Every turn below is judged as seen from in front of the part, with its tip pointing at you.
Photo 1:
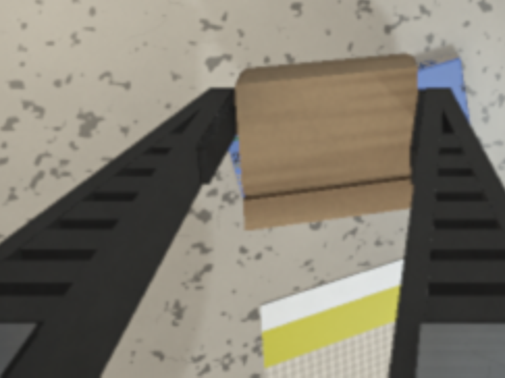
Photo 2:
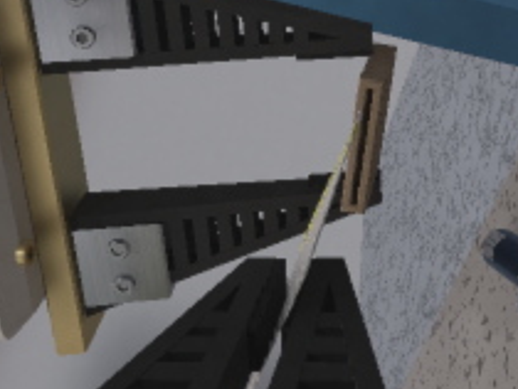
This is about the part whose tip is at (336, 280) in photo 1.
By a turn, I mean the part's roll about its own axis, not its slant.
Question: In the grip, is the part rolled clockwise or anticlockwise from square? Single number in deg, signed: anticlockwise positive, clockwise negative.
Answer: 24

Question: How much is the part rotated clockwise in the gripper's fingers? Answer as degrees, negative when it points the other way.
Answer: -24
